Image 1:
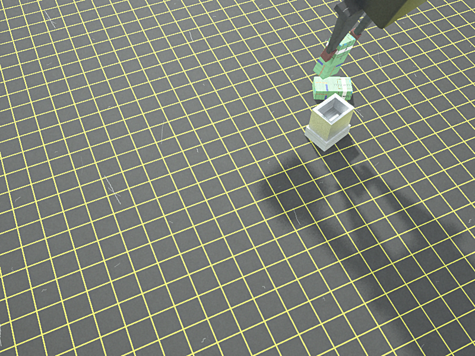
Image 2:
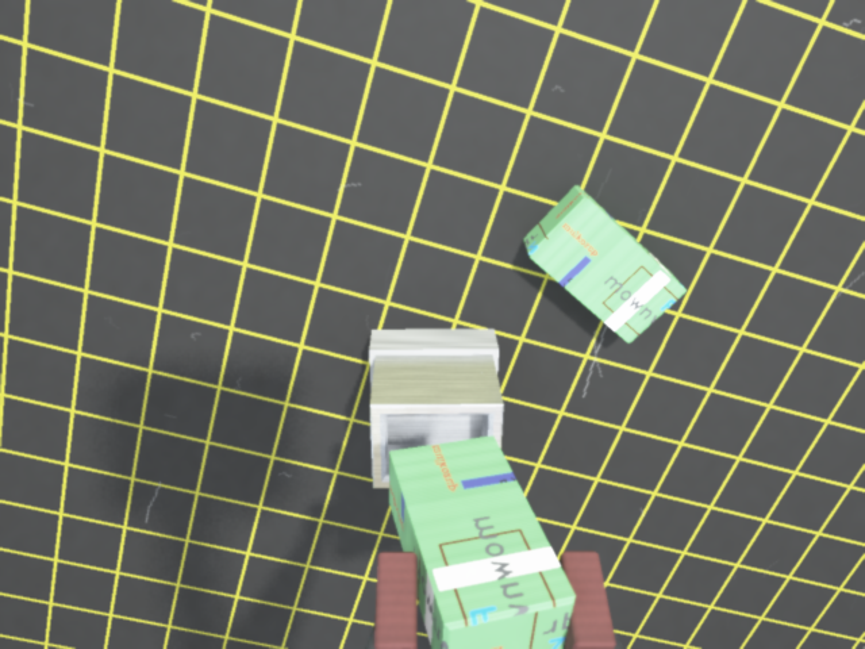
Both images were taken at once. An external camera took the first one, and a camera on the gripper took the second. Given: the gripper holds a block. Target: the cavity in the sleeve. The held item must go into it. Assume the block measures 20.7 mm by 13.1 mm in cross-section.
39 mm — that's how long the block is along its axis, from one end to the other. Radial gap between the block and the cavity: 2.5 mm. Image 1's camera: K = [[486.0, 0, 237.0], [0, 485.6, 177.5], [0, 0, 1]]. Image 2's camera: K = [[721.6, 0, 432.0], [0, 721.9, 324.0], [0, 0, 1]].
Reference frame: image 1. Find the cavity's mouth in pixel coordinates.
(333, 108)

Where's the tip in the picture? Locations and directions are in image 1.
(324, 72)

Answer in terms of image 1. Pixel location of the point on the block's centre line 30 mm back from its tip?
(339, 46)

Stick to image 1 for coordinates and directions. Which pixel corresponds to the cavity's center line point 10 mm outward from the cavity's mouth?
(335, 101)

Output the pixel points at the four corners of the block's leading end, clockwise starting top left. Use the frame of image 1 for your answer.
(313, 71), (327, 65), (335, 73), (322, 79)

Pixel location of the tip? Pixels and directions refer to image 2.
(440, 466)

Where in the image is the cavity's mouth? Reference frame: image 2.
(436, 448)

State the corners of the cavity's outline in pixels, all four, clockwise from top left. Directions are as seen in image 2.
(384, 417), (489, 417), (486, 477), (385, 478)

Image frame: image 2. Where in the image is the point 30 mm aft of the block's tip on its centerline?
(489, 591)

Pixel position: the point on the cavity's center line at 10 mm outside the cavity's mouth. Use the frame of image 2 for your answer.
(437, 472)

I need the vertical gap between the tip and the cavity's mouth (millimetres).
33.0 mm

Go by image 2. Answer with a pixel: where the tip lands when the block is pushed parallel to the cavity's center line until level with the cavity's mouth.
(435, 382)

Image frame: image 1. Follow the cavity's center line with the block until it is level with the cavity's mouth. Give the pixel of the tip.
(318, 97)

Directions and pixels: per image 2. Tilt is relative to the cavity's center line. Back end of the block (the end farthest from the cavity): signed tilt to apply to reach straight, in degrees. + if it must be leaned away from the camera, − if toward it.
-7°

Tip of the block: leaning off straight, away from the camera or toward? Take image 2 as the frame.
Toward

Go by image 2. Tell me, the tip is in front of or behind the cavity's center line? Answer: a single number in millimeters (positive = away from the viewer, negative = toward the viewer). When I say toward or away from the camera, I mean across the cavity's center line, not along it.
-18.7

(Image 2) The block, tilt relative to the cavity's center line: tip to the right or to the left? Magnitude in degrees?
left, 13°

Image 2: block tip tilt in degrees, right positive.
-13

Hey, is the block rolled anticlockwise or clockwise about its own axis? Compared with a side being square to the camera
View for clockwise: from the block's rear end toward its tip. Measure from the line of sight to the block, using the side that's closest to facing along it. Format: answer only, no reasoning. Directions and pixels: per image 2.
clockwise

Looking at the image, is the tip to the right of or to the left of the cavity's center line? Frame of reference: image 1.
left

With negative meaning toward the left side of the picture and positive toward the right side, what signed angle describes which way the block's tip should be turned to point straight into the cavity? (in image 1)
+13°

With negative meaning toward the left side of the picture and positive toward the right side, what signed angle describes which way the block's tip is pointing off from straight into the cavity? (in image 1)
-13°
